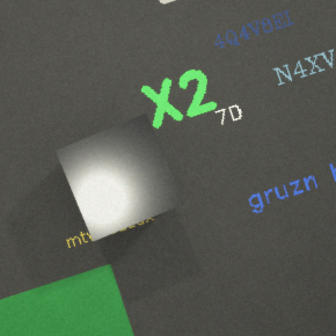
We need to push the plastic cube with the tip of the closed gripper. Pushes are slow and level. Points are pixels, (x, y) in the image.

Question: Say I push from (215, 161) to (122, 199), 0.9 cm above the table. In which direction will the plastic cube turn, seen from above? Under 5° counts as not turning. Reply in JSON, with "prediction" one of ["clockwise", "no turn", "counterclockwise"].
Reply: {"prediction": "clockwise"}
